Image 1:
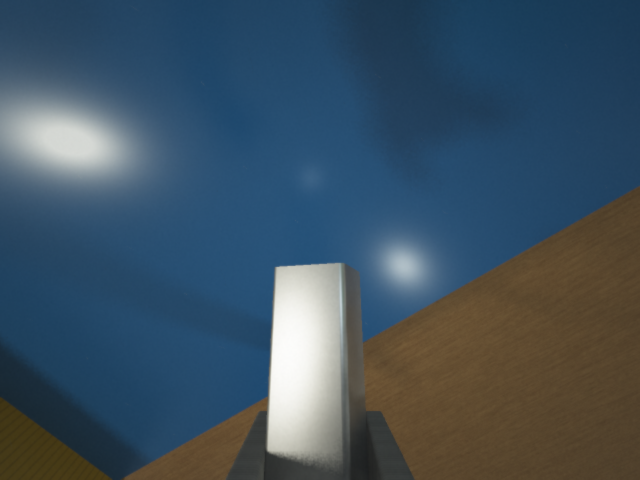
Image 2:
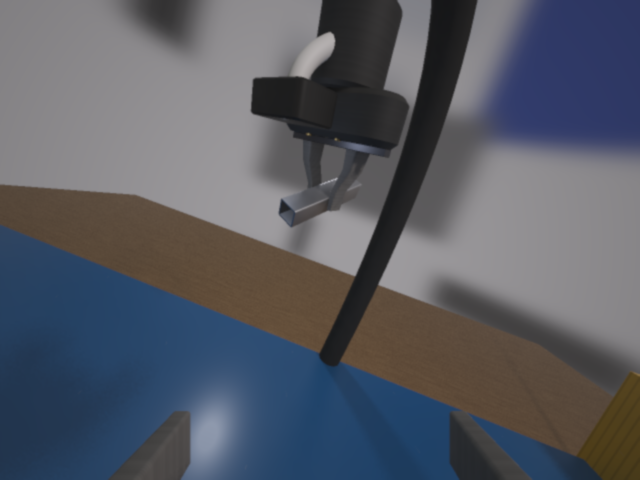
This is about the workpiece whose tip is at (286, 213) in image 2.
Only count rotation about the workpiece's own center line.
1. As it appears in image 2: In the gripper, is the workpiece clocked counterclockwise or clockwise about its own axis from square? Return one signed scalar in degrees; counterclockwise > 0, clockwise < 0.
-20.9

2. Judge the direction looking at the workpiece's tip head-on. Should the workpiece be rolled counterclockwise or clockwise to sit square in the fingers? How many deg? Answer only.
counterclockwise, 20.9°

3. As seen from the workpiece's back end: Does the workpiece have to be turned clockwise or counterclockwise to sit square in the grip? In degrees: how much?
clockwise, 20.9°
